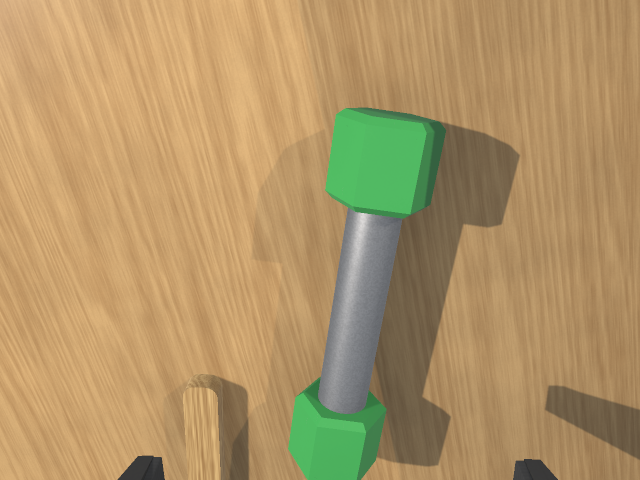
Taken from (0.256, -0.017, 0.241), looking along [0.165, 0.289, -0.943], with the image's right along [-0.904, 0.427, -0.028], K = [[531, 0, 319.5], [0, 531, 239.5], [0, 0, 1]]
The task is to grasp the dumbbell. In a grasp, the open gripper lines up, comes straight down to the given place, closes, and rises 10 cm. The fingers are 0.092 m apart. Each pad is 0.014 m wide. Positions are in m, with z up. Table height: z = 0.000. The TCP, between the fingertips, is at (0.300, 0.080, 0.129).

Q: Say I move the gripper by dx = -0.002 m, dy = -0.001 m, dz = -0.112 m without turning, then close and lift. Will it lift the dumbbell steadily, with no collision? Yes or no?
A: Yes
